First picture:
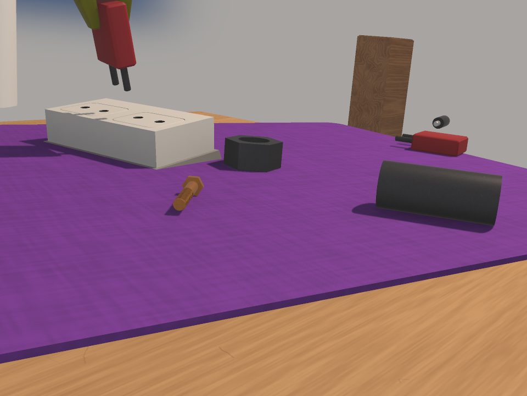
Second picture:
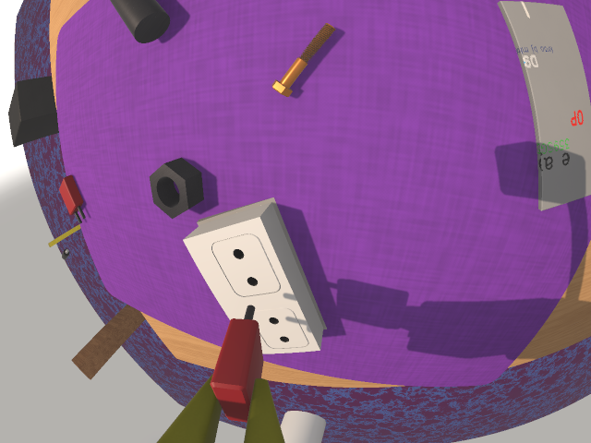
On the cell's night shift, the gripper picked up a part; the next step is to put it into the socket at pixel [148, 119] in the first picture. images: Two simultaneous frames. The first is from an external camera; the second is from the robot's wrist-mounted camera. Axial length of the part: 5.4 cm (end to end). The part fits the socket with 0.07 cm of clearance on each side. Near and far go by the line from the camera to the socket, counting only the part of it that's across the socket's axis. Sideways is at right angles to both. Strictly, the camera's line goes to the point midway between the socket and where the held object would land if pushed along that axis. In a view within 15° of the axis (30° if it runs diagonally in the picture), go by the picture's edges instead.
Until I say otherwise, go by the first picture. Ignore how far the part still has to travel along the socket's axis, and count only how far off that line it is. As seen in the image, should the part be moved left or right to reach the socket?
Right
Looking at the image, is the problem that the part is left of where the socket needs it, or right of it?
It's left of it.
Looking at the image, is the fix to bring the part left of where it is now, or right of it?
The fix is to bring it right.
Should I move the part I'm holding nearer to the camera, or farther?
I should move it nearer.
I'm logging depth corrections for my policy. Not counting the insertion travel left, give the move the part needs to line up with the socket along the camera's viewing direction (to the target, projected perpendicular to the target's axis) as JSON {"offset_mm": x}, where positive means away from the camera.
{"offset_mm": -18}
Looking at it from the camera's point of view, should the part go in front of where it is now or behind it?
front
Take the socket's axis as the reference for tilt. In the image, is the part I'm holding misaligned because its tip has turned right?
Yes
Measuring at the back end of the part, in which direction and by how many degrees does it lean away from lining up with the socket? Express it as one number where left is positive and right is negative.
+7.2°
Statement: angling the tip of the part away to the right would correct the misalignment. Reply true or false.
false
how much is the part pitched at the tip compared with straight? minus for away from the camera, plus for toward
-6.5°
